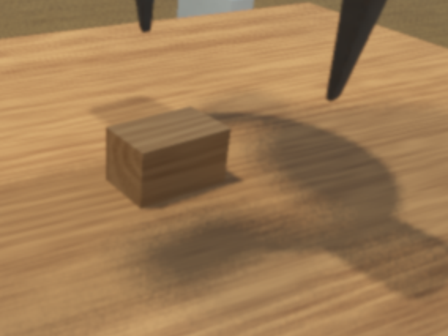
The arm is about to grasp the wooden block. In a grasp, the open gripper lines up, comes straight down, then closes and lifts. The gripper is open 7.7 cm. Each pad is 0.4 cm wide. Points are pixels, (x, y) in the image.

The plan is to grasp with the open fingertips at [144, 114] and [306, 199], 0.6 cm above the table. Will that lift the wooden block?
No
